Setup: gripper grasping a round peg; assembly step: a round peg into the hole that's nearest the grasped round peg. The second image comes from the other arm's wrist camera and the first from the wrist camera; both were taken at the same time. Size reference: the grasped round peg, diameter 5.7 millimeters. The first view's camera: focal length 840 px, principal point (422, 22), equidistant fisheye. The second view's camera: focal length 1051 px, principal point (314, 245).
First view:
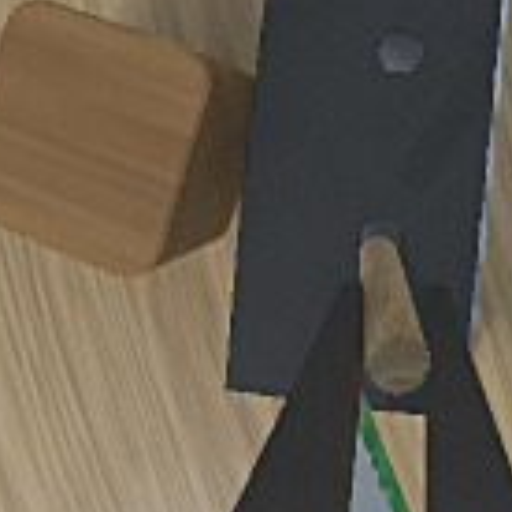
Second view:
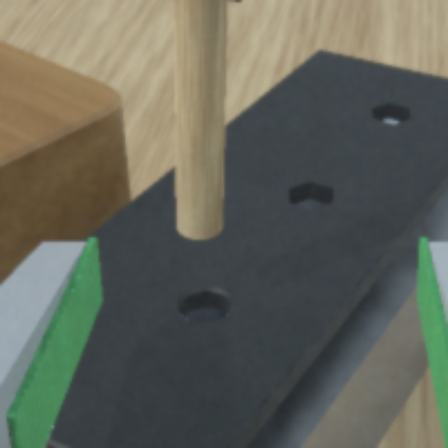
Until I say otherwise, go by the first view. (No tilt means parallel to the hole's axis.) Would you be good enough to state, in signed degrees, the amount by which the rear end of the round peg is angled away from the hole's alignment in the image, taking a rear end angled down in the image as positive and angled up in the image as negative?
+3.6°
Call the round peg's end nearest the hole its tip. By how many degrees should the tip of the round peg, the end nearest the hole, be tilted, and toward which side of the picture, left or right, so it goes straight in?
4.9° to the right
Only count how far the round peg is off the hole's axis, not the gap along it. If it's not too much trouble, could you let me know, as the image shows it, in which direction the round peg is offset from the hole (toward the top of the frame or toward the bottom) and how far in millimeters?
Toward the bottom of the frame, 1 mm
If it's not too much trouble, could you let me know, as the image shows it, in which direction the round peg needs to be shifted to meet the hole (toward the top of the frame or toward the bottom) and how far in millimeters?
Toward the top of the frame, 1 mm
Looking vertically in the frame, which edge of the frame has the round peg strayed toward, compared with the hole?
The bottom edge
